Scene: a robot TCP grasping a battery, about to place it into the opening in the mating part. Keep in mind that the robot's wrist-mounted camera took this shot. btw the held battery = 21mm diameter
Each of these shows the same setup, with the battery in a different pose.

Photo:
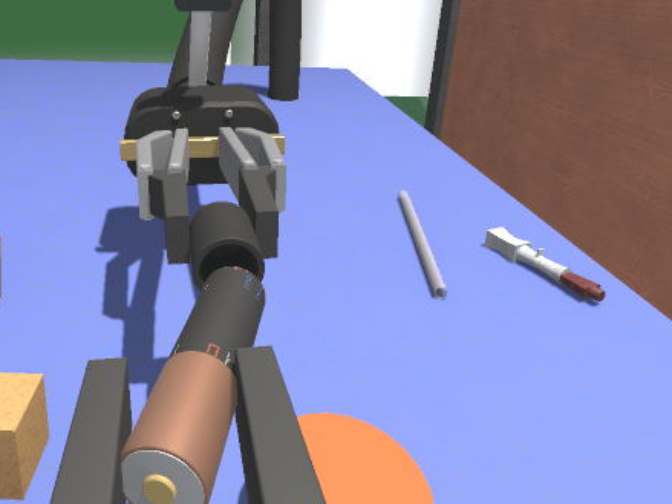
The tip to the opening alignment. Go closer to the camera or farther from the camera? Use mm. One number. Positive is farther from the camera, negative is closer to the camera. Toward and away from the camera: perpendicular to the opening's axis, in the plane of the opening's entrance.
4.7
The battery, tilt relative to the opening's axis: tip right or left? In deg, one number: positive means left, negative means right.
-20
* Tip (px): [235, 293]
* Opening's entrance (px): [229, 271]
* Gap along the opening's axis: 21.8 mm

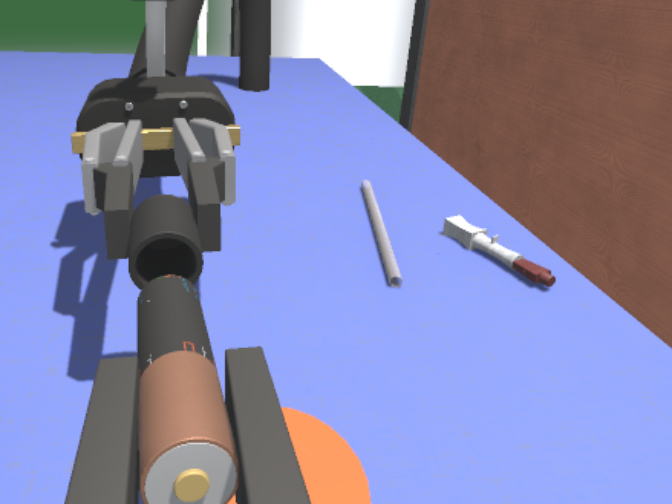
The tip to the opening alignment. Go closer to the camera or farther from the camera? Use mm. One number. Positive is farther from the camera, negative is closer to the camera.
-2.7
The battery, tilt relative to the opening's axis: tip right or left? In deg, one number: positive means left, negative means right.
2
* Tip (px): [168, 302]
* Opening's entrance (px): [166, 265]
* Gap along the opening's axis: 19.0 mm

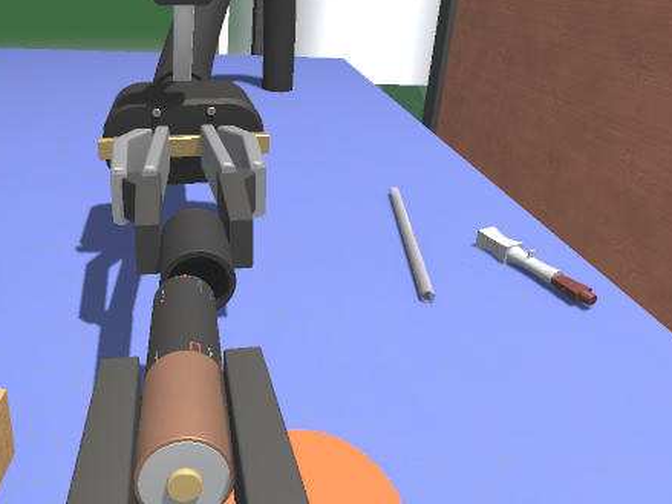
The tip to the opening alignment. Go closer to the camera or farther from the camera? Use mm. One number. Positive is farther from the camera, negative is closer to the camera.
0.5
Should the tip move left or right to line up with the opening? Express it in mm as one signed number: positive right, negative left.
5.3
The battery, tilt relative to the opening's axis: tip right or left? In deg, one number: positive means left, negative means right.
-1
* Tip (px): [184, 303]
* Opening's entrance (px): [198, 284]
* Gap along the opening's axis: 10.7 mm

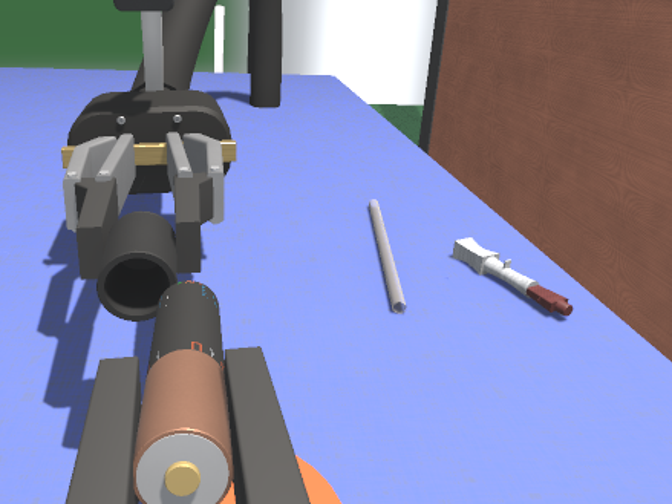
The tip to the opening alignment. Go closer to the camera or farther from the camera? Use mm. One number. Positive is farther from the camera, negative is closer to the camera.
-4.1
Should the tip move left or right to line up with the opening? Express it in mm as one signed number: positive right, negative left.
-17.6
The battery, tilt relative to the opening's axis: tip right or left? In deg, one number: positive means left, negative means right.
-3
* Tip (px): [188, 309]
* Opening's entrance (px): [137, 287]
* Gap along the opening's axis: 7.5 mm

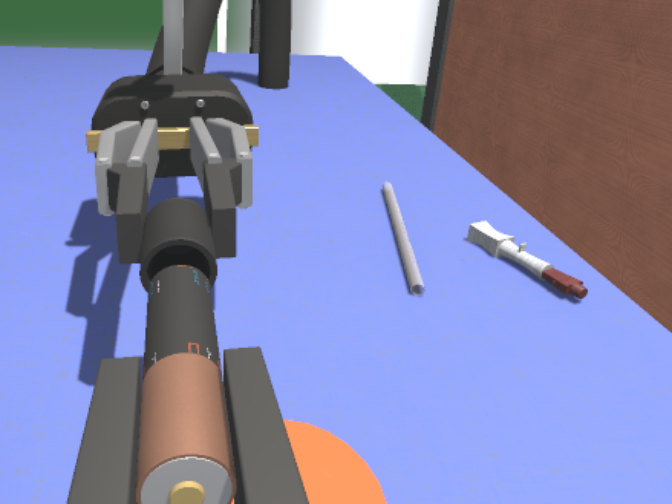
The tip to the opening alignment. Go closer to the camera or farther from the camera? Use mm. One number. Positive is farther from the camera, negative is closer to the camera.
0.0
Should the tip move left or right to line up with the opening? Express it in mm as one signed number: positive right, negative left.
0.0
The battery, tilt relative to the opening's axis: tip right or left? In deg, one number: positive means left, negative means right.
0
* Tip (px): [179, 291]
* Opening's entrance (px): [178, 272]
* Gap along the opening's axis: 11.1 mm

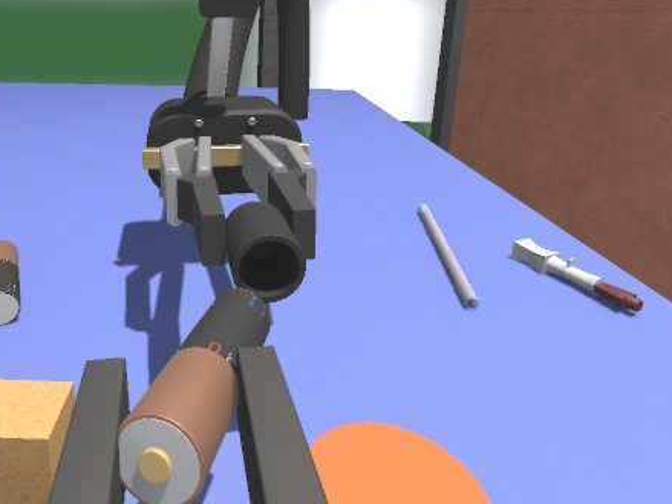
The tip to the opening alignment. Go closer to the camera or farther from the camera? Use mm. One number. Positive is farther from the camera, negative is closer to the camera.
-5.1
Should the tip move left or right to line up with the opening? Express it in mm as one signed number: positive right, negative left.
14.7
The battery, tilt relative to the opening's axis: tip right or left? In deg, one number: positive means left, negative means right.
-19
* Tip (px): [240, 318]
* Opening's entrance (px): [269, 269]
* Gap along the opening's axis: 15.5 mm

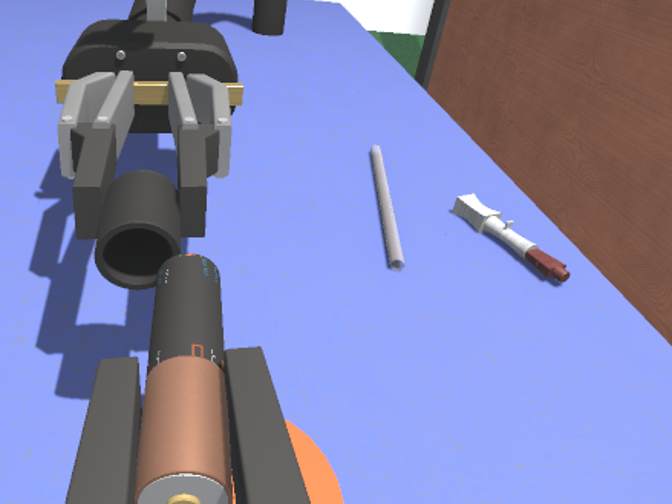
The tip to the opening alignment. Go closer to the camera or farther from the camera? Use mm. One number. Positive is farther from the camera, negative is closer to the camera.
-8.4
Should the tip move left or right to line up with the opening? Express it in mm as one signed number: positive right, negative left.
-16.6
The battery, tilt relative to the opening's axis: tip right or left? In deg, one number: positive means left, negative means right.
-3
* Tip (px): [188, 278]
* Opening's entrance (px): [138, 257]
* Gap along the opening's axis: 0.6 mm

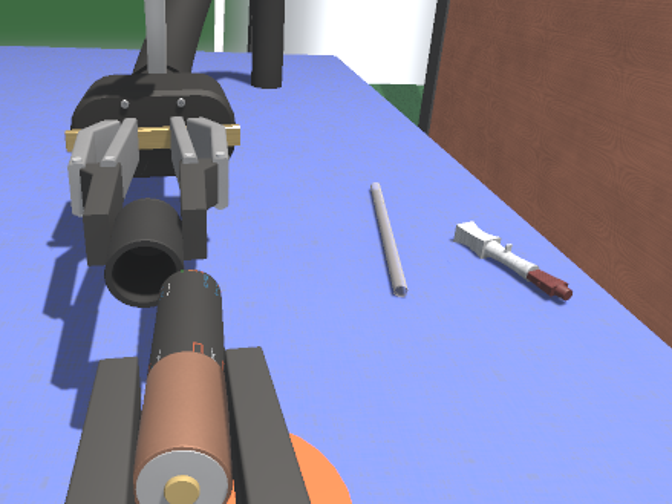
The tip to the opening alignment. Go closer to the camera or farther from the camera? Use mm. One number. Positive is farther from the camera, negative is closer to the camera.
-3.1
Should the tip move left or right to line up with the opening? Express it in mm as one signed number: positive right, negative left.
-15.7
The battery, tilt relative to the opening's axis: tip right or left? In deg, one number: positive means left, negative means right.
-4
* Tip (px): [190, 296]
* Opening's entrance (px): [144, 275]
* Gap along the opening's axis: 9.0 mm
